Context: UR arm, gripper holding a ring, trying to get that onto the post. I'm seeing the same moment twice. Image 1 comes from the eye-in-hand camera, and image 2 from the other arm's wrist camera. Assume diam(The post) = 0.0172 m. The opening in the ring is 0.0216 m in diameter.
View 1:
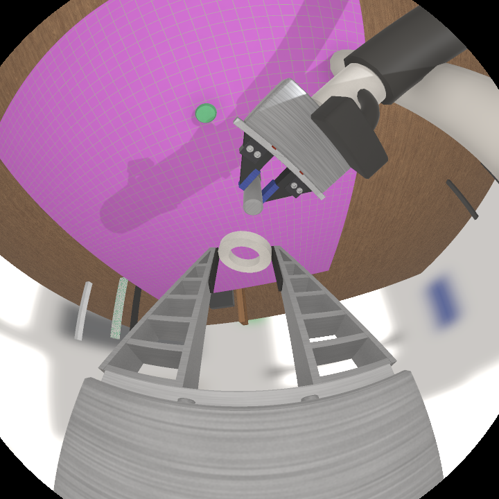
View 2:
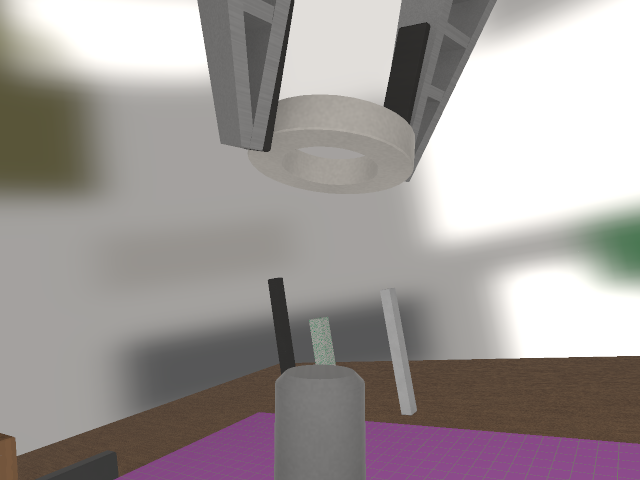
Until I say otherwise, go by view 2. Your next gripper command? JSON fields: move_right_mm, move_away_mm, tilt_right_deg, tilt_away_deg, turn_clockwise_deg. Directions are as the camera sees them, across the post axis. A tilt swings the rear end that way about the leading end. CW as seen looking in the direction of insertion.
{"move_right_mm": -2.1, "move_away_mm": -6.6, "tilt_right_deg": -6, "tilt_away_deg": -5, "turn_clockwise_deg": 0}
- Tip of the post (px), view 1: (253, 208)
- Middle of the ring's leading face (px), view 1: (245, 249)
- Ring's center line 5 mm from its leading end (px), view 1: (244, 255)
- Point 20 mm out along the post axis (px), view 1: (253, 224)
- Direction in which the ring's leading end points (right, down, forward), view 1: [0.16, -0.76, 0.63]
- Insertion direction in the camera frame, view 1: [0.03, -0.76, 0.65]
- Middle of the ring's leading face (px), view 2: (329, 167)
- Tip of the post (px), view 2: (320, 371)
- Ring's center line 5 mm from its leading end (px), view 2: (331, 146)
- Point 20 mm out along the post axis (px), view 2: (320, 267)
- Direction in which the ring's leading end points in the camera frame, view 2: [-0.10, 0.97, -0.20]
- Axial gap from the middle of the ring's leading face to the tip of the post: 42.4 mm
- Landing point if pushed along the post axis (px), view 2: (330, 364)
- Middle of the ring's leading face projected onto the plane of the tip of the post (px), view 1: (246, 212)
